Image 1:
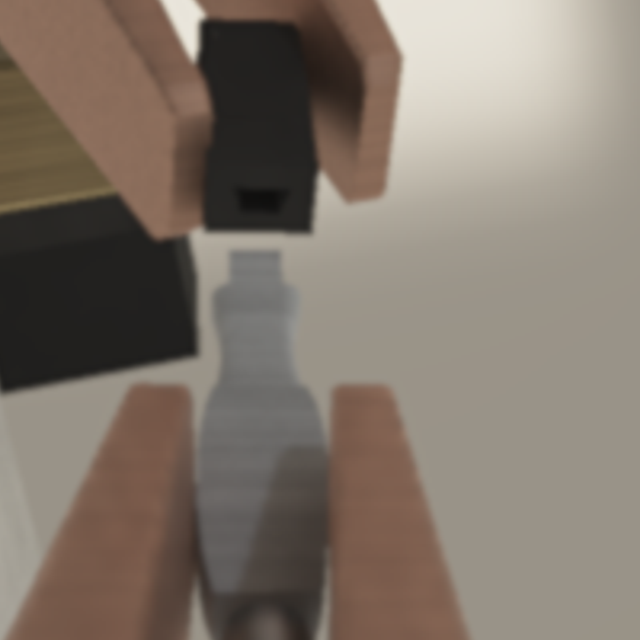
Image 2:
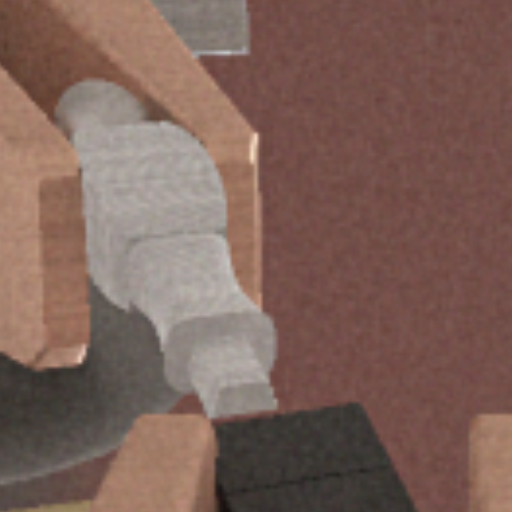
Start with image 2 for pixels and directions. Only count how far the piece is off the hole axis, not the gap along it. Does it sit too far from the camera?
No.
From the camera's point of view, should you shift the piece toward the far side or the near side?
The far side
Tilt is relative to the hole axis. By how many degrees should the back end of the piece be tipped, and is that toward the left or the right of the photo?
2°, toward the right.
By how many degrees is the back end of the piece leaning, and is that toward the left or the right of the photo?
2°, toward the left.
